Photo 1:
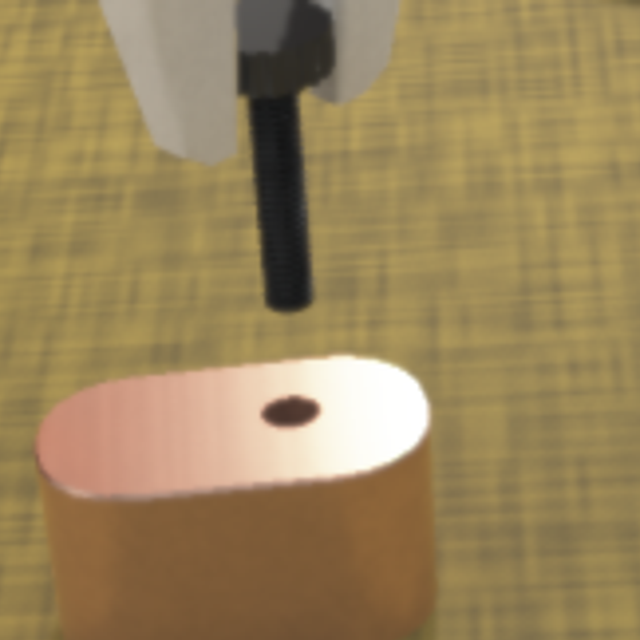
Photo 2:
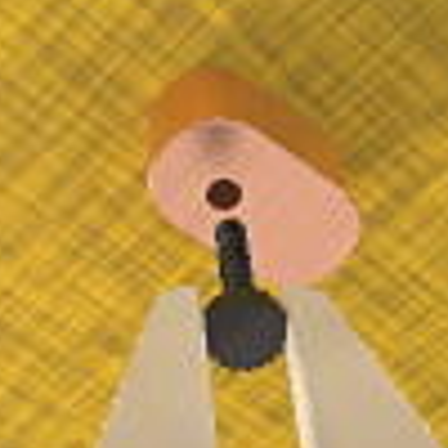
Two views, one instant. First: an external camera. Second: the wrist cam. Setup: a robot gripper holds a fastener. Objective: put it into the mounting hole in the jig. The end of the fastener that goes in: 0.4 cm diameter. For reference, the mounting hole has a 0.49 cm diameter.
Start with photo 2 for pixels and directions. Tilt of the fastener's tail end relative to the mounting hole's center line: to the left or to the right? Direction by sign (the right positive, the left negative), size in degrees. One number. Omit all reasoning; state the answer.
0

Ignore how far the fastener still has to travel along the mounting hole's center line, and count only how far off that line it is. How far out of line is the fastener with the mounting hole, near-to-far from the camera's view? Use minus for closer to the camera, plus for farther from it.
-1 mm

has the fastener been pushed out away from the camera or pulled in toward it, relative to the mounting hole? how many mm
pulled in toward the camera, 1 mm

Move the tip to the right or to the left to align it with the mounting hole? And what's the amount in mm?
0 mm
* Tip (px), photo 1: x=289, y=301
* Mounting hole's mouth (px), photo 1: x=291, y=411
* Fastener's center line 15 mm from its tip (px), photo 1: x=274, y=121
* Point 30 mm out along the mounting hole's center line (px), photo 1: x=261, y=56
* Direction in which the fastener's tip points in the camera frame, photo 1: [0.10, 0.74, 0.66]
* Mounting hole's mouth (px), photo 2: x=224, y=194
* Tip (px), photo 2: x=230, y=229
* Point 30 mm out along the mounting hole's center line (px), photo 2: x=242, y=330
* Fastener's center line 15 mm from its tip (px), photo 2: x=239, y=298
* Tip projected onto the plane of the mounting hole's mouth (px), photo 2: x=224, y=189
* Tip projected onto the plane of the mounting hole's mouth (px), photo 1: x=298, y=416
